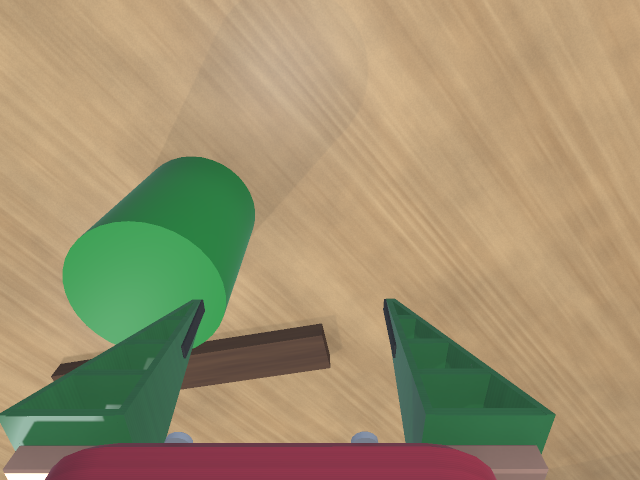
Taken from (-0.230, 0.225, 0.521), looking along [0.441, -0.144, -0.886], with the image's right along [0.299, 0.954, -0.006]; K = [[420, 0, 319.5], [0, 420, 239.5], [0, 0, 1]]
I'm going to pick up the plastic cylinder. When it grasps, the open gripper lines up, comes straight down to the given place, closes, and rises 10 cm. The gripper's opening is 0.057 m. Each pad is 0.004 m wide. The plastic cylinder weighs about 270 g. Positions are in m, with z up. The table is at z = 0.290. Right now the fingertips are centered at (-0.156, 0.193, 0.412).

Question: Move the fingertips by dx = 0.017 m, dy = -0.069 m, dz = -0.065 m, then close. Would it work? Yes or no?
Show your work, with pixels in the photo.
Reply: Open fingertips: (124, 285) and (238, 285)
Their height above the table: 0.057 m
Way in: a finger hits the plastic cylinder at (96, 326).
Answer: No

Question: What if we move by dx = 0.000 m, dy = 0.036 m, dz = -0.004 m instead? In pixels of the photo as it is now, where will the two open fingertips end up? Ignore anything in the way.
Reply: (312, 269) and (493, 268)

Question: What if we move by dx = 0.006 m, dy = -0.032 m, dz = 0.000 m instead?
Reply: (125, 341) and (295, 341)

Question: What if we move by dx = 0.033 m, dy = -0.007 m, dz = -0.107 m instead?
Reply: (263, 241) and (361, 241)

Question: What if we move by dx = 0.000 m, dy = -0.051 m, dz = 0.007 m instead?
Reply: (54, 355) and (231, 354)
